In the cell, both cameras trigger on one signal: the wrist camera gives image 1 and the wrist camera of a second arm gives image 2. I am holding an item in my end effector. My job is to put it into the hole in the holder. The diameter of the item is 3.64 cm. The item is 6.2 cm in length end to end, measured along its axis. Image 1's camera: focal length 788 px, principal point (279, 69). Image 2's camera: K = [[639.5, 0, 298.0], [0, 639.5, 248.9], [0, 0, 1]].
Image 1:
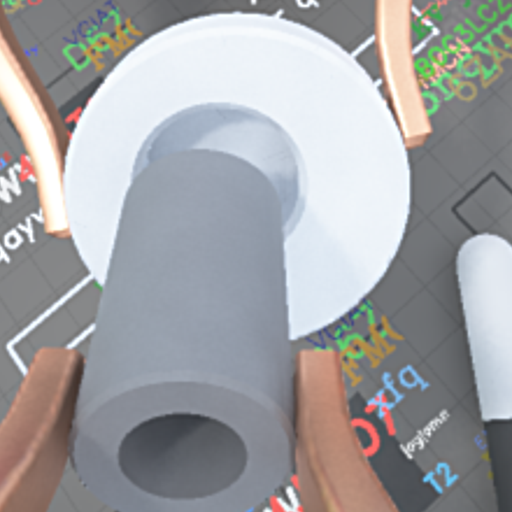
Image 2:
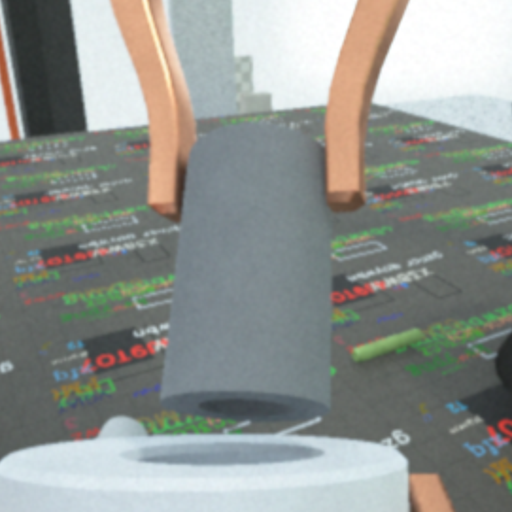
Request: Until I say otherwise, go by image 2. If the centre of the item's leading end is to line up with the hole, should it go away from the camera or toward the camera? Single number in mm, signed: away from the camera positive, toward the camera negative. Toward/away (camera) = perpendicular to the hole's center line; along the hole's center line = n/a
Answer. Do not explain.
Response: -2.2

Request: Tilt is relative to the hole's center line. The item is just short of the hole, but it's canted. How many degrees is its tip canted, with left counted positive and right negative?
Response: +2.8°

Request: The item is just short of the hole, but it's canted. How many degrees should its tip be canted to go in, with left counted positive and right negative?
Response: -2.8°

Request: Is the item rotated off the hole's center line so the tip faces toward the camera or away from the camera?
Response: toward

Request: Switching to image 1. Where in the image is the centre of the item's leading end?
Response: (202, 216)

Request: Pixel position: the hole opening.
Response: (219, 187)

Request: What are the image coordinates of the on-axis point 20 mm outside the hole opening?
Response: (214, 223)

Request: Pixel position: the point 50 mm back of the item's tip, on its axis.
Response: (187, 396)

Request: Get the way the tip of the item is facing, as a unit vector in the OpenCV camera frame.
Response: [-0.04, -0.45, 0.89]

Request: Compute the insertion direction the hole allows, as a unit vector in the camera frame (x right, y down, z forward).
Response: [-0.02, -0.25, 0.97]

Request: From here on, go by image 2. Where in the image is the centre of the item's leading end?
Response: (245, 408)

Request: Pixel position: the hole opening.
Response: (223, 452)

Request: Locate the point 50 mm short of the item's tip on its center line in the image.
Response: (258, 203)

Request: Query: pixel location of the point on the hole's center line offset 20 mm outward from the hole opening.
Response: (226, 355)

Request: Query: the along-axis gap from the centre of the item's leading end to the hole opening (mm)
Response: 8.8 mm

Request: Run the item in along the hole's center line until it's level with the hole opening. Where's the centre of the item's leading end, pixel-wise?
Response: (245, 450)

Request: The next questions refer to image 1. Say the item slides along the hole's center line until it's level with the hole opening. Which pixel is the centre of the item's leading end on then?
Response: (205, 200)
